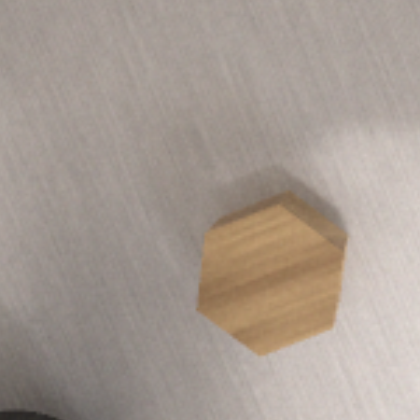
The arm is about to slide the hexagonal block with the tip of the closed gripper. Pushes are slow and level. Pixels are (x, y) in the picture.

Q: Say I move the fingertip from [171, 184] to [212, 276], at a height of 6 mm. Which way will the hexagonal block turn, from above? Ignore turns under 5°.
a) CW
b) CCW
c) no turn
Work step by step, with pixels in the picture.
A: In the picture, it goes mostly down.
The center of mass is at [274, 271].
The push's line passes left of the center of mass.
Pushing down, left of the center of mass, turns it counterclockwise.
Answer: b
